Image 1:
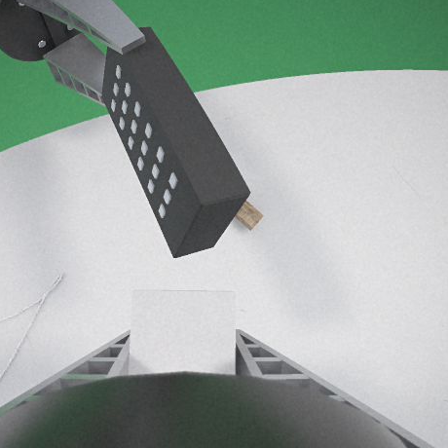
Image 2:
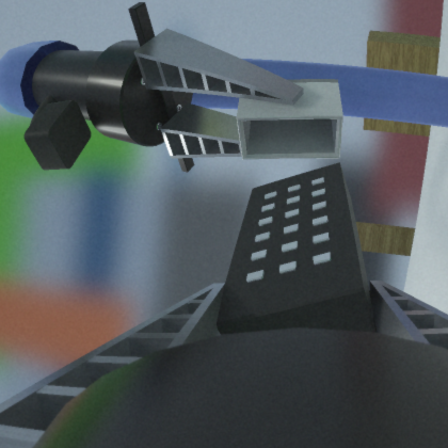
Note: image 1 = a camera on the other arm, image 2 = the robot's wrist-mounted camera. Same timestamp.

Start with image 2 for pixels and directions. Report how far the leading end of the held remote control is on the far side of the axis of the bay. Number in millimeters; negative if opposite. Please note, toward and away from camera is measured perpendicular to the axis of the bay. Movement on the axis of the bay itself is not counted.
6.4
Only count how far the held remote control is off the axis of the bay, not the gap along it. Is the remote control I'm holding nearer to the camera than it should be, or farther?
It's farther than it should be.
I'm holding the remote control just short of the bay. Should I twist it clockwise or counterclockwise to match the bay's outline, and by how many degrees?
Clockwise, 18 degrees.
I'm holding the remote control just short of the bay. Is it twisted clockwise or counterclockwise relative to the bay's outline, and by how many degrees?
Counterclockwise, 18 degrees.
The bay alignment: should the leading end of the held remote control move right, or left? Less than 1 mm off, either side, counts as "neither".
Left
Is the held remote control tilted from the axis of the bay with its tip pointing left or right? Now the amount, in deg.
Right, 2°
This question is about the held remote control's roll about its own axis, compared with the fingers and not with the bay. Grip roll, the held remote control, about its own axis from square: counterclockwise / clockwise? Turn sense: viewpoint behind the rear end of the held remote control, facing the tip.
Counterclockwise
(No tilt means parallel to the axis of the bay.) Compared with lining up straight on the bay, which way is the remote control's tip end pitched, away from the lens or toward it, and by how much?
Away from the lens, 24°
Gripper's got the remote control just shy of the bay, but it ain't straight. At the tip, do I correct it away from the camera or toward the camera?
Toward
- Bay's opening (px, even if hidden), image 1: [188, 309]
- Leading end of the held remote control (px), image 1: [209, 229]
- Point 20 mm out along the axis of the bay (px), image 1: [189, 251]
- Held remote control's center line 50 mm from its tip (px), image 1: [158, 128]
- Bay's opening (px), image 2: [290, 138]
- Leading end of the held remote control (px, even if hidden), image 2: [301, 192]
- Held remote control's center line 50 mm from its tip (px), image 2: [300, 247]
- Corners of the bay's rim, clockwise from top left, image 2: [242, 122], [337, 120], [334, 154], [247, 156]
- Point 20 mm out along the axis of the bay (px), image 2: [290, 166]
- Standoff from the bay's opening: 30.6 mm
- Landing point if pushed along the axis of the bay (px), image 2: [300, 148]
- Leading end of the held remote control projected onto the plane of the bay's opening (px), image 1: [208, 313]
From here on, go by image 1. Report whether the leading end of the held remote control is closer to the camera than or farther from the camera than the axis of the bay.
Farther
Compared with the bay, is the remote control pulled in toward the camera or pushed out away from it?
Pushed out
